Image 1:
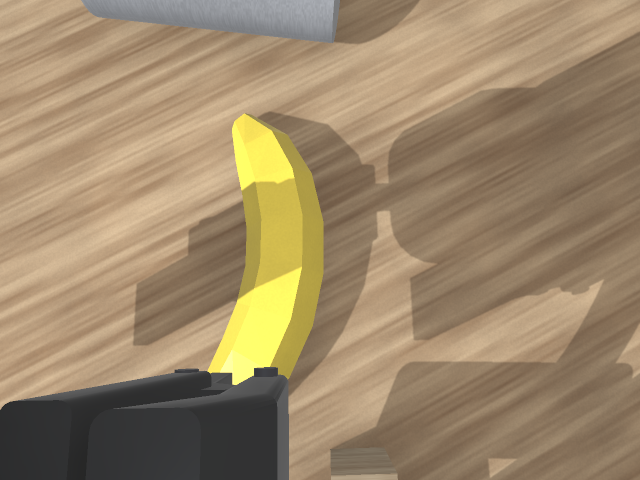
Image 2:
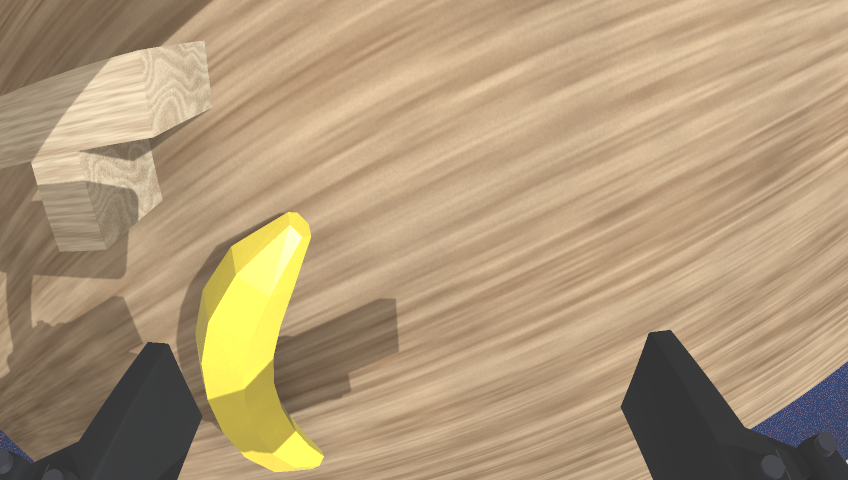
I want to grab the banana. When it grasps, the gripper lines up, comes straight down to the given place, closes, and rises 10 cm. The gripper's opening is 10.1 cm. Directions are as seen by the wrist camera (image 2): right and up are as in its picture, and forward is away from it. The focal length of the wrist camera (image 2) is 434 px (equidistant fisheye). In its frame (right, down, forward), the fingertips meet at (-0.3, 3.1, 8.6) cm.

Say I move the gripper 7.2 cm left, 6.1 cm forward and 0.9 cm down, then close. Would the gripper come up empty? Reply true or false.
false
